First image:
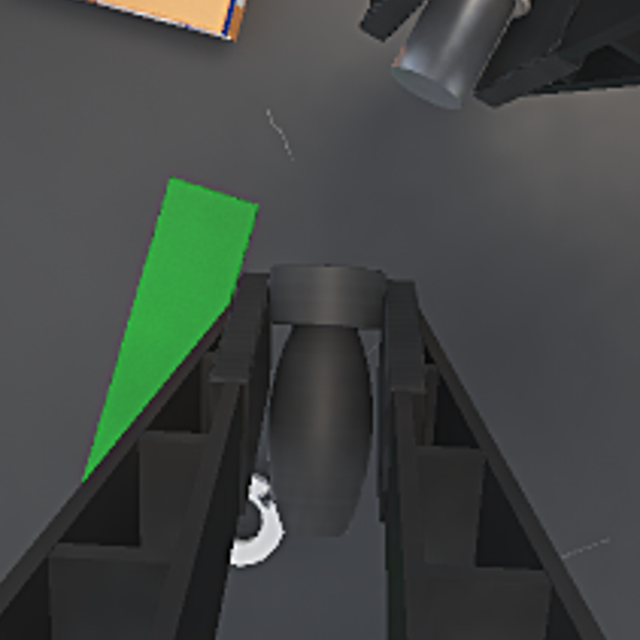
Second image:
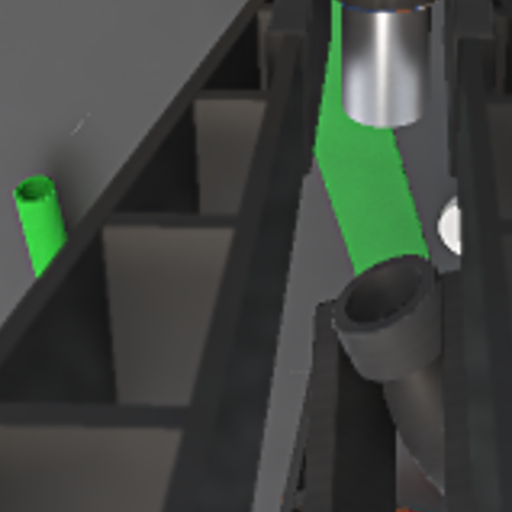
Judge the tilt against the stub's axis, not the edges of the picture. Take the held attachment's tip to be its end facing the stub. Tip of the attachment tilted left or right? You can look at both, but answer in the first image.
Left

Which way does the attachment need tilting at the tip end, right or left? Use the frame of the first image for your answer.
Right

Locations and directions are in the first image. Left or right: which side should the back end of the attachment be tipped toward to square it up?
Left
